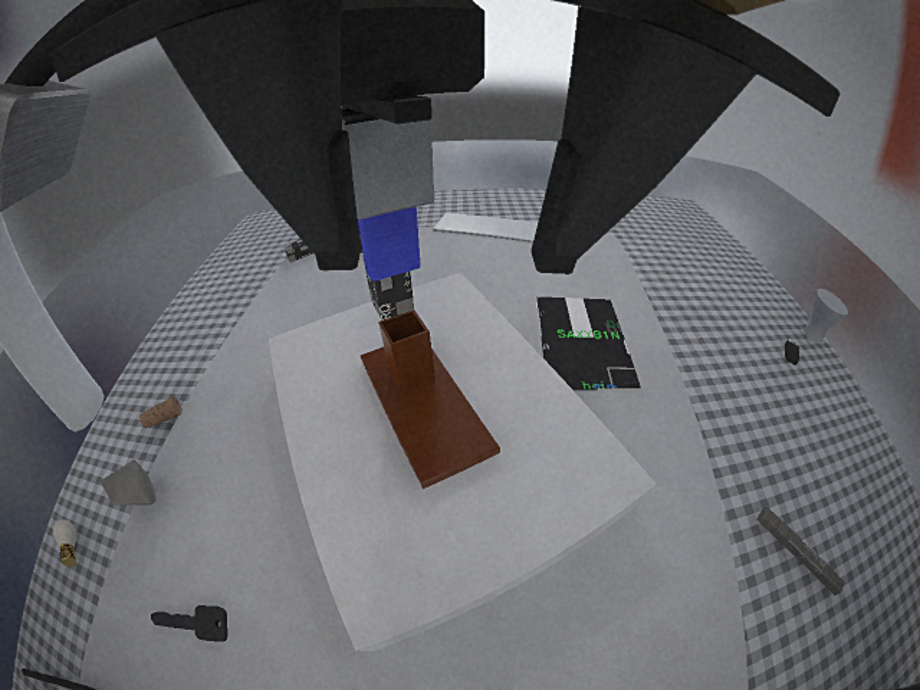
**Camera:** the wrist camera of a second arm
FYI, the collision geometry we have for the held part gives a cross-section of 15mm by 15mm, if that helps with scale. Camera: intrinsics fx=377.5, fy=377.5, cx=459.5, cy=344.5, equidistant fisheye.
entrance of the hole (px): x=403, y=326
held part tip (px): x=392, y=306
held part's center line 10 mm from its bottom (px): x=389, y=288
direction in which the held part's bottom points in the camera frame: [0.01, 0.72, 0.69]
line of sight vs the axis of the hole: 50°
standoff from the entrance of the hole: 13 mm
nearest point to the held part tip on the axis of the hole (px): x=399, y=304
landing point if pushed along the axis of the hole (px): x=396, y=328
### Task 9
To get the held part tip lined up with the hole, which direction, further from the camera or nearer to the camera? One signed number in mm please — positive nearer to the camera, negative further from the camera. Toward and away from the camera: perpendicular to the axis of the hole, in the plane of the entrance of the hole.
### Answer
-1
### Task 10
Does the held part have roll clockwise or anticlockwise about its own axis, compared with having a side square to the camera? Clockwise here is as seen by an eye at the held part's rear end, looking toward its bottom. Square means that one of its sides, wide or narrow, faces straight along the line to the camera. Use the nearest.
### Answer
anticlockwise
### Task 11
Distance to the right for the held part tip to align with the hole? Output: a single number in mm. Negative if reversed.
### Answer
3
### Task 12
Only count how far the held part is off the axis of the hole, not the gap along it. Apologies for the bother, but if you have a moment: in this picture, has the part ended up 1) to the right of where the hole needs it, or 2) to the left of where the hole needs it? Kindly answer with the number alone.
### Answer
2
